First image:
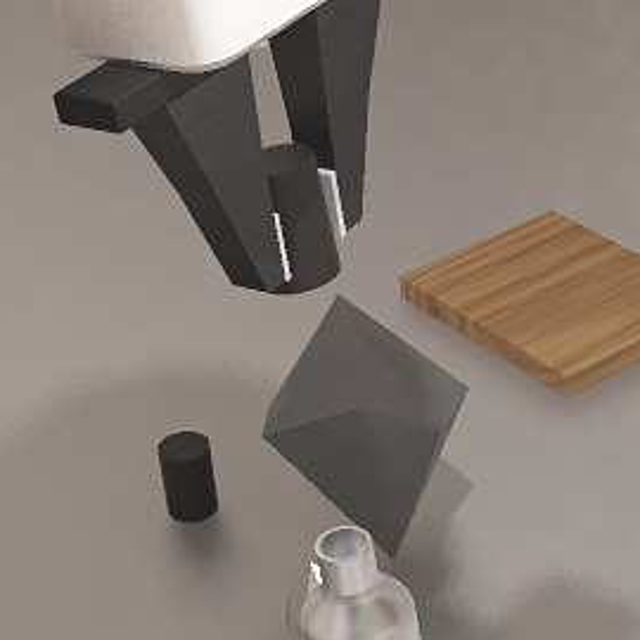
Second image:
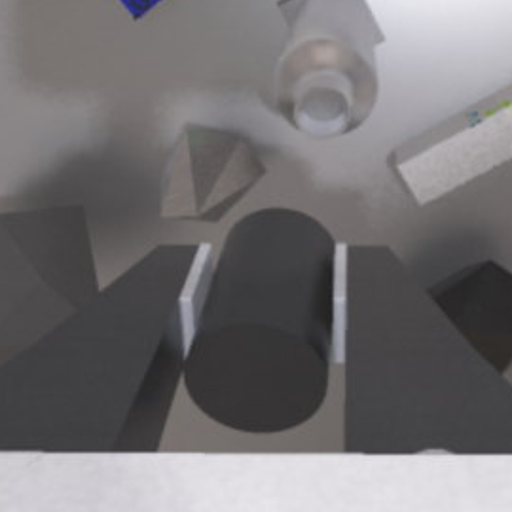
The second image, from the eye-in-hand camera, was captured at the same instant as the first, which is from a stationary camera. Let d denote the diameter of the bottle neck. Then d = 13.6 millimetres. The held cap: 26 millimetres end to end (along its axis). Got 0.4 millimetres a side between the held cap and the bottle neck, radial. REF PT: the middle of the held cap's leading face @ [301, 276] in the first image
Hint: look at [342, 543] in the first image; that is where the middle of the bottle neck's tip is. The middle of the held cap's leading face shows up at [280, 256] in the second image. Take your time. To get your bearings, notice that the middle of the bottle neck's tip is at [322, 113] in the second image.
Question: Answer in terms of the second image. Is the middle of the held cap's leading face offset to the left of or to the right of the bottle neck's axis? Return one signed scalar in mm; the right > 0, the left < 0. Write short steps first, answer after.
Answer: Leading end at [280, 256], bottle neck at [322, 113]
Gap along the axis ≈ 68.4 mm
Pushed straight on, it lands at [306, 113]
Its miss has a component of 16.0 px to the left
Scale that way ≈ 4.24 px/mm
Offset = 16.0 / 4.24 = 3.8 mm
Answer: -3.8

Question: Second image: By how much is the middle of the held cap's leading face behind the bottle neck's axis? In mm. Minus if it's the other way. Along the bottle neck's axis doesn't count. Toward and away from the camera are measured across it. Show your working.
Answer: The second image: leading end at [280, 256], bottle neck at [322, 113]
The first image: leading end at [301, 276], bottle neck at [342, 543]
Let g be the gap along the axis, d the offset away from the second image's camera, and s the offset to the right in the second image
s ≈ -3.8 mm
In the second image it looks 22.2 mm out along the axis: 0.32 g + 0.95 d + 0.03 s = 22.2
In the first image it looks 56.4 mm out along the axis: 0.8 g + 0.47 d - 0.37 s = 56.4
Solving: g = 68.5 mm, d = 0.4 mm
Answer: 0.4

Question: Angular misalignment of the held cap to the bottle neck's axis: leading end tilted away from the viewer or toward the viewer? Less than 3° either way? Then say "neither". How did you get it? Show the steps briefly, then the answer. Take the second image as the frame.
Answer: If it were straight, the held cap would be seen about 29° from end-on
It's seen about 36° from end-on
Its rear end leans 36 - 29 = 7° away from the viewer, so its leading end points toward the viewer
Answer: Toward

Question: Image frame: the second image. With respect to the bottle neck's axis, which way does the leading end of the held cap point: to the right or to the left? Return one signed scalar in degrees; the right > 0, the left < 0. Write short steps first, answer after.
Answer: Leading end at [280, 256]
20 mm back along its center line: [262, 347]
If it were straight, that would be at [267, 334]
The difference has a component of 3.2 px to the left
At about 7.88 px/mm, that's 3.2 / 7.88 = 0.4 mm
Its rear end leans asin(0.4 / 20) = 1° that way, so its leading end points to the right
Answer: 1
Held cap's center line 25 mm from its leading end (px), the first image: [272, 164]
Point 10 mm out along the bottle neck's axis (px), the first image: [335, 508]
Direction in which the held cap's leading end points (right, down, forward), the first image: [0.22, 0.82, 0.53]
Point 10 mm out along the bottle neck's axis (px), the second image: [320, 127]
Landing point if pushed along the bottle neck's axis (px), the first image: [351, 533]

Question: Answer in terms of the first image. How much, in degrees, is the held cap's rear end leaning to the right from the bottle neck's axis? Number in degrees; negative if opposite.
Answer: -3
